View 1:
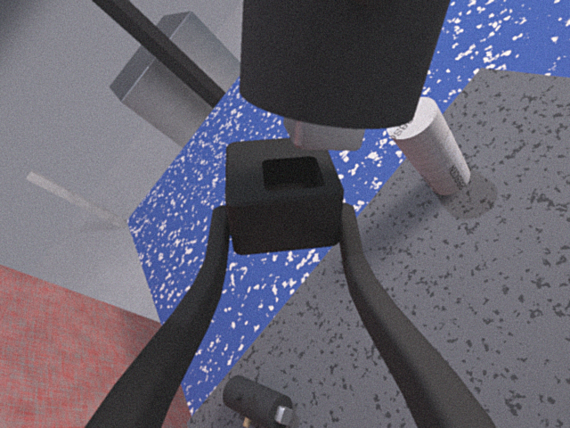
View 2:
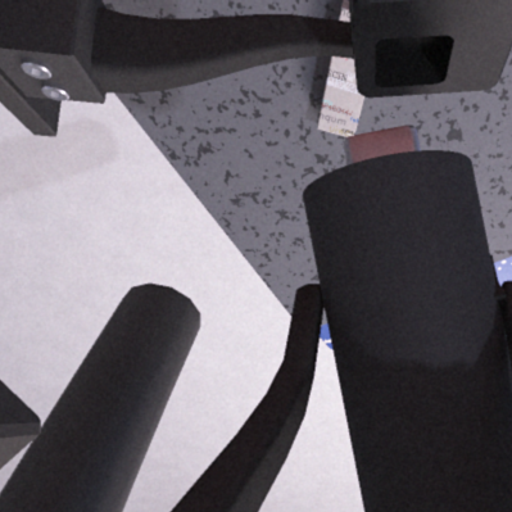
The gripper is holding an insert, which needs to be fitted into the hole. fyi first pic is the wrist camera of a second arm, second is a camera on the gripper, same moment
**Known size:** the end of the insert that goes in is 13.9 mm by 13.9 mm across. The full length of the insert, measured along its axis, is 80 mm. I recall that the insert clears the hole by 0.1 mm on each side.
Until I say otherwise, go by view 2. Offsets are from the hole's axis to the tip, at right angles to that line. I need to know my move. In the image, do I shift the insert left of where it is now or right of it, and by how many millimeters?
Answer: Right of it, 8.0 mm
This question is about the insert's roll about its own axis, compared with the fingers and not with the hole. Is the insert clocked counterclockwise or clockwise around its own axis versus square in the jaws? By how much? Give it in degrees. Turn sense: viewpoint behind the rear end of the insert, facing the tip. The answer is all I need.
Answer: Clockwise, 2 deg
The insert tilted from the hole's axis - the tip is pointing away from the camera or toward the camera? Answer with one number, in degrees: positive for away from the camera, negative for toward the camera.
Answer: -9
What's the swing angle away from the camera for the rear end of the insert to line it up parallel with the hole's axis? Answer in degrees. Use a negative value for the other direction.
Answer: -9
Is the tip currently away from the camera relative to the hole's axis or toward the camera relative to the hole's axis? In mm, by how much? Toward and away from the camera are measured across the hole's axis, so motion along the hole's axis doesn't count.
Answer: Away, 4.3 mm
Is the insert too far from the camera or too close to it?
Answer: Too far from the camera, by 4.3 mm.
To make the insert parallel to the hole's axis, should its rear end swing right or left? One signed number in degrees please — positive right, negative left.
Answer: -4
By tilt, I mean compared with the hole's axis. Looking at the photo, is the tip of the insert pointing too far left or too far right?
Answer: It's pointing too far left.
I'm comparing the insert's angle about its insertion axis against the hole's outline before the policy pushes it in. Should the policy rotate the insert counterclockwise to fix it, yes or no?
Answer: No.
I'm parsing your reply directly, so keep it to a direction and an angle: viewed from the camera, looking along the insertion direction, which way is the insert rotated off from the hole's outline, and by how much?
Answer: counterclockwise 4°
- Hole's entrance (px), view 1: (292, 172)
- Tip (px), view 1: (320, 137)
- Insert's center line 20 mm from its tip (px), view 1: (338, 29)
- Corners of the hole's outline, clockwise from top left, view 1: (261, 159), (315, 155), (326, 186), (265, 191)
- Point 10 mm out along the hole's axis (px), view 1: (291, 134)
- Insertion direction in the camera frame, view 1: [0.02, 0.76, 0.65]
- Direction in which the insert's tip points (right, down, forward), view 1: [-0.12, 0.82, 0.55]
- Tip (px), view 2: (379, 142)
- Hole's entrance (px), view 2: (412, 63)
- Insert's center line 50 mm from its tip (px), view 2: (429, 397)
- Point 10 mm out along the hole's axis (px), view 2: (418, 111)
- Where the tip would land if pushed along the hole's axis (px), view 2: (373, 82)
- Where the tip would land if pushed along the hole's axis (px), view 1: (318, 188)
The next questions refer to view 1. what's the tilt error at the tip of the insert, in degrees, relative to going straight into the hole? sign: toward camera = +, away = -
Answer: +7°
